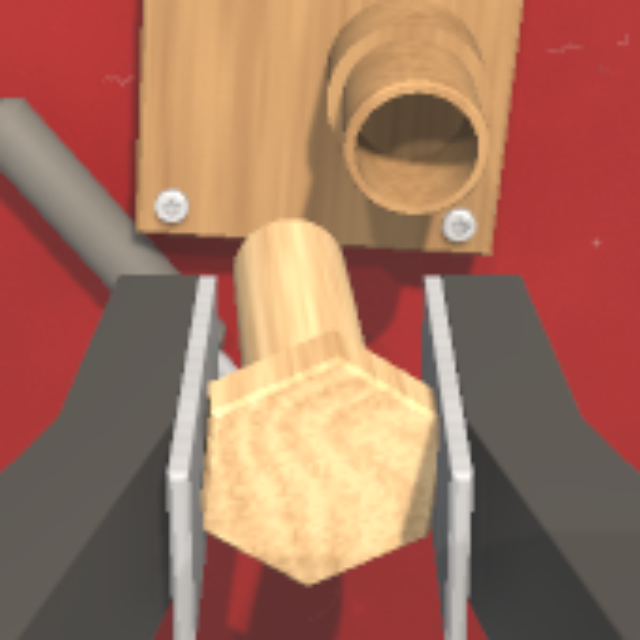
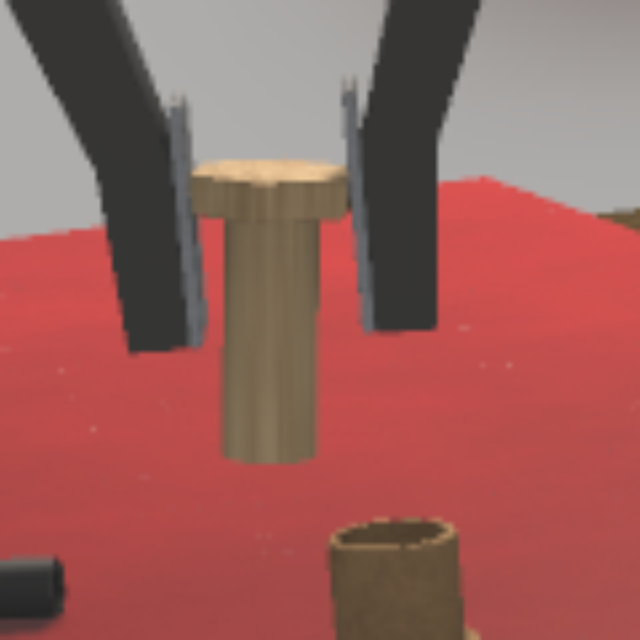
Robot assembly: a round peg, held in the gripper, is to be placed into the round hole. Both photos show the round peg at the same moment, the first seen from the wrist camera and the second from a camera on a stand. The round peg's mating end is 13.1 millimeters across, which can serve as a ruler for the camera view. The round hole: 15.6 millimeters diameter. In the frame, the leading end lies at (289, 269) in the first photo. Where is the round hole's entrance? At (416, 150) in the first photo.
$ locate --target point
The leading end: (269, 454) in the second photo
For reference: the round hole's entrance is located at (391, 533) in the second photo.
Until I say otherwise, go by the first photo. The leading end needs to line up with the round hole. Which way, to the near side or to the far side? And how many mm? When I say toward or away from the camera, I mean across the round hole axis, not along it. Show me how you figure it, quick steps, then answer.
The first photo: leading end at (289, 269), round hole at (416, 150)
The second photo: leading end at (269, 454), round hole at (391, 533)
Let g be the gap along the axis, d the offset away from the first photo's camera, and s the offset to the right in the first photo
s ≈ -16.2 mm
In the first photo it looks 11.5 mm out along the axis: 0.41 g + 0.91 d + 0.1 s = 11.5
In the second photo it looks 12.4 mm out along the axis: 0.97 g - 0.23 d + 0.01 s = 12.4
Solving: g = 14.8 mm, d = 7.8 mm
Answer: near side, 7.8 mm
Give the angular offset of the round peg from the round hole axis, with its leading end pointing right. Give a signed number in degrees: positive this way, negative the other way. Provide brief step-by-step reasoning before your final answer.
Leading end at (289, 269)
30 mm back along its center line: (313, 417)
If it were straight, that would be at (282, 419)
The difference has a component of 30.6 px right
At about 10.23 px/mm, that's 30.6 / 10.23 = 3.0 mm
Its rear end leans asin(3.0 / 30) = 6° that way, so its leading end points left
Answer: -6
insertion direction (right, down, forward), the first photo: [0.00, -0.33, 0.94]
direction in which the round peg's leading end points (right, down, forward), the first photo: [-0.10, -0.33, 0.94]
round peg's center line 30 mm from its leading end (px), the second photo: (271, 239)
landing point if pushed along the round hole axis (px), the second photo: (278, 557)
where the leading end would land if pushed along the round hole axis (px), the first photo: (291, 213)
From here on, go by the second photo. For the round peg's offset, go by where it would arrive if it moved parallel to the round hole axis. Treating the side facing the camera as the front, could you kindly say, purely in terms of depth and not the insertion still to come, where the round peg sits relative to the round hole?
In front of it
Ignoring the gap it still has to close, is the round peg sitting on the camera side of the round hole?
Yes
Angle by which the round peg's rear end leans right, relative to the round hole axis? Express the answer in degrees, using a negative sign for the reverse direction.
6
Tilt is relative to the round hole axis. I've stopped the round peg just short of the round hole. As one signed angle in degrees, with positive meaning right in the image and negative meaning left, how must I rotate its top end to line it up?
-6°
